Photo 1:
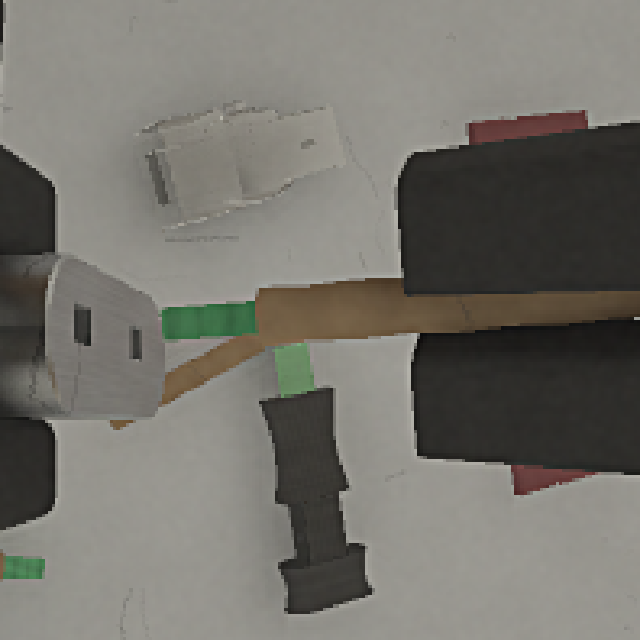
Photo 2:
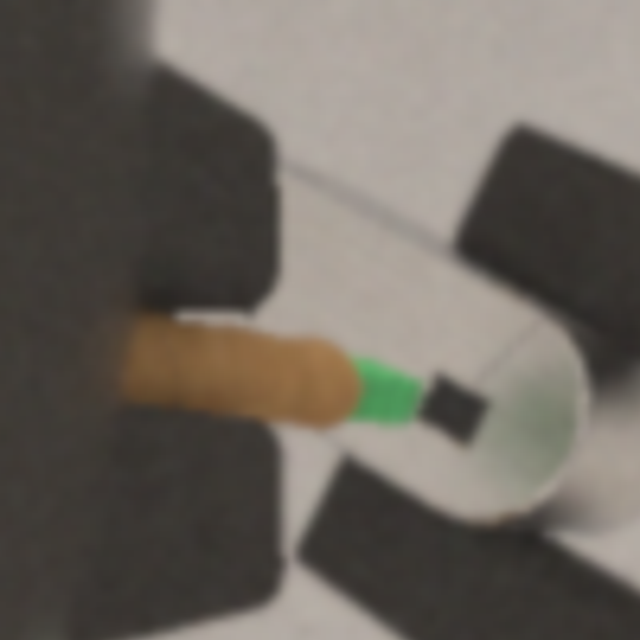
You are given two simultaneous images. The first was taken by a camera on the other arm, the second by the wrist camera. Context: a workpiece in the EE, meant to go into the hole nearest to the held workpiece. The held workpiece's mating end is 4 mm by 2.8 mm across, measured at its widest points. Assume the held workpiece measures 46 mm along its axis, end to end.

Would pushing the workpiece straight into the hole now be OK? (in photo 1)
No. Swing the workpiece's rear end 4 degrees down in the image, pivoting on its tip. Twist it 7 degrees clockwise, as seen from its rear end. Then push it straight in.
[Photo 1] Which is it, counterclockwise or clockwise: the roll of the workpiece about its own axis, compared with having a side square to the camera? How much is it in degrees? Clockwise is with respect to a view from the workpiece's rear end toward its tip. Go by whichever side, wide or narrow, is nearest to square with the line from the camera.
Hard to tell from this view: probably between 26 degrees clockwise and 8 degrees counterclockwise. I'd look again from closer, or from another side.
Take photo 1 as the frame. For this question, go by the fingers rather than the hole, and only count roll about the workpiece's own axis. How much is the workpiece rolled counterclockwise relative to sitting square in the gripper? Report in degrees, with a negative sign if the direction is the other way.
-23
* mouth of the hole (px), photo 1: [82, 324]
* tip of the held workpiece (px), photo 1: [167, 324]
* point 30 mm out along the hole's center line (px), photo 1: [427, 319]
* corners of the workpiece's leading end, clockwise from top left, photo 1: [159, 308], [171, 308], [173, 339], [162, 341]
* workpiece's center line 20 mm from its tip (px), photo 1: [397, 306]
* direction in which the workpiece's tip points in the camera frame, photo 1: [-0.98, 0.06, 0.17]
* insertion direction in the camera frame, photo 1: [-0.99, 0.00, 0.14]
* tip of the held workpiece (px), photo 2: [390, 392]
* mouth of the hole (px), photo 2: [451, 409]
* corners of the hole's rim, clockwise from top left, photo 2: [436, 370], [490, 403], [466, 449], [413, 416]
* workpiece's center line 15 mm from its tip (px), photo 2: [248, 375]
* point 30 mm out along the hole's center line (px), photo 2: [166, 338]
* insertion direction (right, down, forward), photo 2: [0.39, 0.05, 0.92]
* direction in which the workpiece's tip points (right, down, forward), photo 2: [0.39, -0.02, 0.92]
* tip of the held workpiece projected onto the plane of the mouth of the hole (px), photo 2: [451, 408]
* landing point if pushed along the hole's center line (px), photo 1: [82, 325]
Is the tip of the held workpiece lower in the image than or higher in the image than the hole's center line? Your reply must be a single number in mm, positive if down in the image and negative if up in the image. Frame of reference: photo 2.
0
